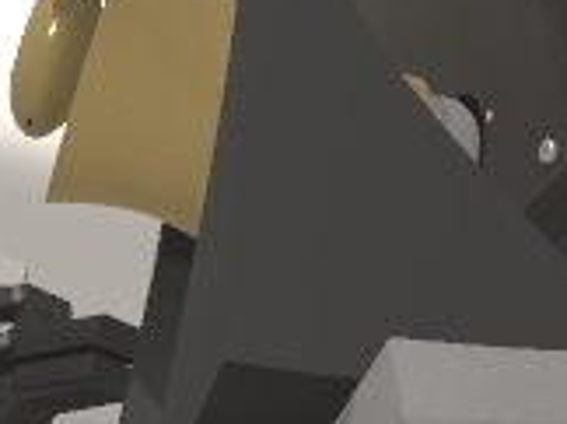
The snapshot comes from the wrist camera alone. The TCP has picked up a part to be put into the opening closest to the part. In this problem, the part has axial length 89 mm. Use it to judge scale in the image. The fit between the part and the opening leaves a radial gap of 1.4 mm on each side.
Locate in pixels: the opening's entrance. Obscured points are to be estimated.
(450, 164)
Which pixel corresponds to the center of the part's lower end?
(448, 168)
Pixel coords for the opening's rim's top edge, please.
(464, 93)
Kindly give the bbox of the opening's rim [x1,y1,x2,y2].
[419, 93, 484, 235]
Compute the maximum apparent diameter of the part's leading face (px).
120
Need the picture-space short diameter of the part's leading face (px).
50
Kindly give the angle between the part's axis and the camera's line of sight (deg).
65
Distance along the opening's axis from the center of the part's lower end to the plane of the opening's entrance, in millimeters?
1.5 mm
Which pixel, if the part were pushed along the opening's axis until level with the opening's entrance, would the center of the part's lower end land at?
(454, 169)
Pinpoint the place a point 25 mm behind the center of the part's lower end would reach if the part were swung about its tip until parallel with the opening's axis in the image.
(336, 145)
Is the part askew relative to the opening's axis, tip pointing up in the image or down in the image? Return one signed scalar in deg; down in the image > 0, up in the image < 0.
+3
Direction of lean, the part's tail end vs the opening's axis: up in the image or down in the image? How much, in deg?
3 degrees up
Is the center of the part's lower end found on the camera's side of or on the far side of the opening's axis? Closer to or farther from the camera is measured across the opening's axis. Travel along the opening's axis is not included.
Camera's side
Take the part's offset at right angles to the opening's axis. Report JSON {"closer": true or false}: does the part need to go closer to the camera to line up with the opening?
{"closer": false}
